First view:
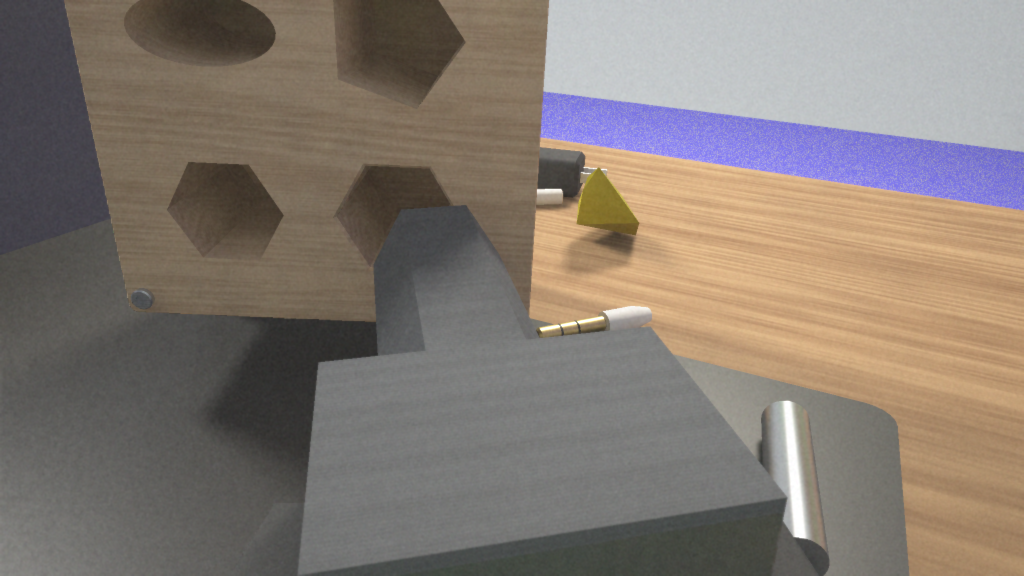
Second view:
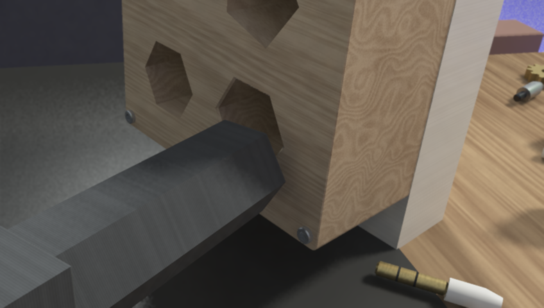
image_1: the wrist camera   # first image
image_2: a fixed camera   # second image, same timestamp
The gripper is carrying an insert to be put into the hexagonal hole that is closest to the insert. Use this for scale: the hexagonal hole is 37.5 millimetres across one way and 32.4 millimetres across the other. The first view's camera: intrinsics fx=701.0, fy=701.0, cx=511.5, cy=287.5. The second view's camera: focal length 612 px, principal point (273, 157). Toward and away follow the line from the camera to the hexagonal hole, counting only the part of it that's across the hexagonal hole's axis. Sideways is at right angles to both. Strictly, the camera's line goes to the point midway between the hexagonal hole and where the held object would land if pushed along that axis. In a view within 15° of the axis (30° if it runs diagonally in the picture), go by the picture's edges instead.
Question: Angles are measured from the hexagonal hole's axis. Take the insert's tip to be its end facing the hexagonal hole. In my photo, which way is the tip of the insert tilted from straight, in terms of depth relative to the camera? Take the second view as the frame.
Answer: Away from the camera
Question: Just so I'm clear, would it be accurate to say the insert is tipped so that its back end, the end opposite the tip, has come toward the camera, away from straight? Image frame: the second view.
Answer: Yes
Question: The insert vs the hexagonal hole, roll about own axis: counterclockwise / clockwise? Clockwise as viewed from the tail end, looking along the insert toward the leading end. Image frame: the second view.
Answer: Counterclockwise
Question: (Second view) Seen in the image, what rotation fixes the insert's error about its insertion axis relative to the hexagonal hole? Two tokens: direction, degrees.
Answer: clockwise 3.3
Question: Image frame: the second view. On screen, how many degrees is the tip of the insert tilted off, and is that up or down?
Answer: 6.2°, up
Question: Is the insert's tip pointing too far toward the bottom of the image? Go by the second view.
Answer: No
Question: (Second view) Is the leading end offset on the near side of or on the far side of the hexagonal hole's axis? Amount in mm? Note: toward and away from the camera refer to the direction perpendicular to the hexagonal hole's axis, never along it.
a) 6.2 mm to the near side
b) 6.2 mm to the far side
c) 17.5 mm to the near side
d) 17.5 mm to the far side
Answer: a
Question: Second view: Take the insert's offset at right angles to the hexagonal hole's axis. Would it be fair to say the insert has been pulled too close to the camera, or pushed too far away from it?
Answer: pulled
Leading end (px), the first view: (437, 259)
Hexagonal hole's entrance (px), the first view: (398, 220)
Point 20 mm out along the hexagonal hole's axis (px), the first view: (387, 245)
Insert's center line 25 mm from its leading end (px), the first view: (446, 296)
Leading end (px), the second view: (243, 165)
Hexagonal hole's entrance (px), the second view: (248, 126)
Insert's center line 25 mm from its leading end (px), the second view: (199, 193)
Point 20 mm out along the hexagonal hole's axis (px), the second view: (207, 141)
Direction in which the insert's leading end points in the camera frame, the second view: [0.56, -0.36, 0.75]
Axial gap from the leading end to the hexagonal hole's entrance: 13.1 mm
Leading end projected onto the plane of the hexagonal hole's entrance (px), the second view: (269, 155)
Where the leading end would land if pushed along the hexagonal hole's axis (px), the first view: (441, 242)
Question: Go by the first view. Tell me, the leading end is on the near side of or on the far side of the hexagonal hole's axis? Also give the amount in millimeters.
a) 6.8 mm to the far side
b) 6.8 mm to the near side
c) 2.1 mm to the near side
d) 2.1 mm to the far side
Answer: d
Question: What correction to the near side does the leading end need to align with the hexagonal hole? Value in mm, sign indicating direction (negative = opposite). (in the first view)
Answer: 2.1
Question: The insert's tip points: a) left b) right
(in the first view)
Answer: a
